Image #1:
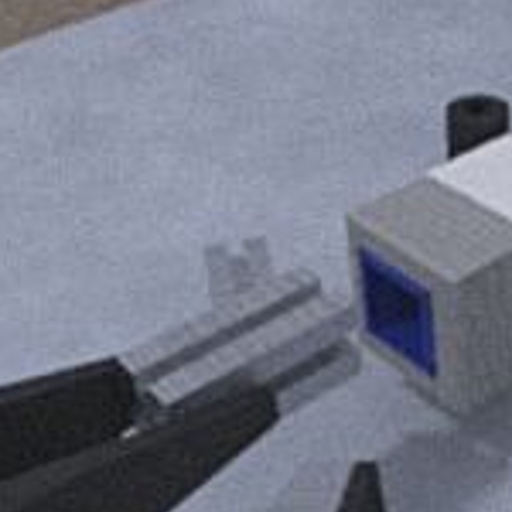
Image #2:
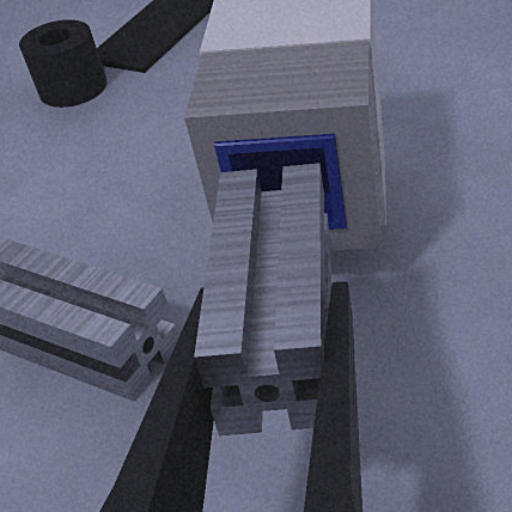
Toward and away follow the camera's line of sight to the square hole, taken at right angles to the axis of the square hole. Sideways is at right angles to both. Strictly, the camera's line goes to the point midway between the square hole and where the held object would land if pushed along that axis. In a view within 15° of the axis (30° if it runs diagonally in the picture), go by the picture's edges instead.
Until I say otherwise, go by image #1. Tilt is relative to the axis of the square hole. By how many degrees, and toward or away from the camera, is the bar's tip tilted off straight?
3.6 degrees, away from the camera.
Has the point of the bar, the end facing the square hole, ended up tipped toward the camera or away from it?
Away from it
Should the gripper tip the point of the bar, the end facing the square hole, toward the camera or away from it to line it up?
Toward the camera
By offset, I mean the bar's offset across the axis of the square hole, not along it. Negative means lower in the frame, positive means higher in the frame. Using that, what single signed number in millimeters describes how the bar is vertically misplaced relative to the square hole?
+6.3 mm
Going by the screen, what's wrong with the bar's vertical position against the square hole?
It's high
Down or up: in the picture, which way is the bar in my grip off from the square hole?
up
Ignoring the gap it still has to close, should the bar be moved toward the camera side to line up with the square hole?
No
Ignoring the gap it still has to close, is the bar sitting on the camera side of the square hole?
Yes
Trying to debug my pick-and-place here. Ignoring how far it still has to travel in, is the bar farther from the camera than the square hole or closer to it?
Closer
